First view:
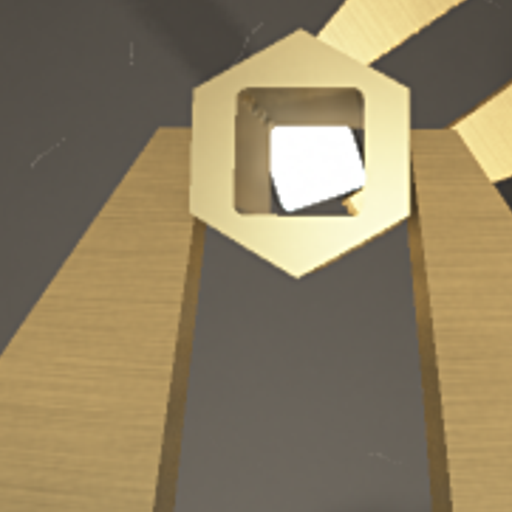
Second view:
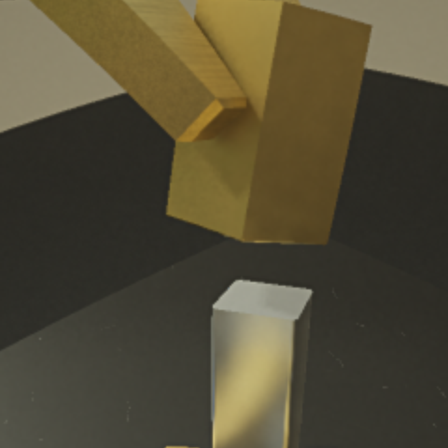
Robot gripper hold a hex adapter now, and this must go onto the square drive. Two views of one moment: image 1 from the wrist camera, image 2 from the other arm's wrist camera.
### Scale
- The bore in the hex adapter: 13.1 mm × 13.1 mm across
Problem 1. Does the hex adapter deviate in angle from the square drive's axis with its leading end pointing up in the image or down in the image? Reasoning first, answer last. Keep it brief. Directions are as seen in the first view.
Leading end at (319, 175)
20 mm back along its center line: (307, 161)
If it were straight, that would be at (321, 180)
The difference has a component of 19.7 px up in the image
At about 8.91 px/mm, that's 19.7 / 8.91 = 2.2 mm
Its rear end leans asin(2.2 / 20) = 6° that way, so its leading end points down in the image
=> down
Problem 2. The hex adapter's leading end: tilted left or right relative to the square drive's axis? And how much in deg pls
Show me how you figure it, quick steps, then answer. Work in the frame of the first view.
Leading end at (319, 175)
20 mm back along its center line: (307, 161)
If it were straight, that would be at (321, 180)
The difference has a component of 14.6 px left
At about 8.99 px/mm, that's 14.6 / 8.99 = 1.6 mm
Its rear end leans asin(1.6 / 20) = 5° that way, so its leading end points right
=> right, 5°
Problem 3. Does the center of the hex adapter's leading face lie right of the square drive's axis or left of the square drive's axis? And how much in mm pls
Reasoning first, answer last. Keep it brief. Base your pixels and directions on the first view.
Leading end at (319, 175), square drive at (312, 157)
Gap along the axis ≈ 12.0 mm
Pushed straight on, it lands at (318, 173)
Its miss has a component of 5.5 px right
Scale that way ≈ 6.8 px/mm
Offset = 5.5 / 6.8 = 0.8 mm
=> right, 0.8 mm
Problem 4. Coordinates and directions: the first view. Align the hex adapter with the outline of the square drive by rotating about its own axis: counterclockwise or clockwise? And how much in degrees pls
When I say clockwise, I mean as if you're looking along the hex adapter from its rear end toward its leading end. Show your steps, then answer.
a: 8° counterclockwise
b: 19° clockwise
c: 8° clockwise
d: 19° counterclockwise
Across its leading end, its midline runs from (237, 175) to (402, 175)
Matched to the square drive, that would run from (241, 201) to (397, 148)
So it's rolled about 19° clockwise
=> d
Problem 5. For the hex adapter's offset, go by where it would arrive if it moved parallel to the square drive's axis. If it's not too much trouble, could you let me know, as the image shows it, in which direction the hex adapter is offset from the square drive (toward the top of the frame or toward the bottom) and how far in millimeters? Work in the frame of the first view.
Toward the bottom of the frame, 2.4 mm
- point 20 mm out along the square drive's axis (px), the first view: (313, 158)
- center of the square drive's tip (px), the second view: (264, 298)
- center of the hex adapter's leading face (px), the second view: (250, 219)
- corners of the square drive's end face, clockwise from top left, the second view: (236, 279), (313, 289), (297, 320), (210, 308)
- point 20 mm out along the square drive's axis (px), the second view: (269, 166)
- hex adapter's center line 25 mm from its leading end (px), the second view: (280, 48)
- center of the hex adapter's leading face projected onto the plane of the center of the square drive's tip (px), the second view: (248, 296)
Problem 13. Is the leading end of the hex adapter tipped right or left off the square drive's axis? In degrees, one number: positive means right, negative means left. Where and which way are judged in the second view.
-8
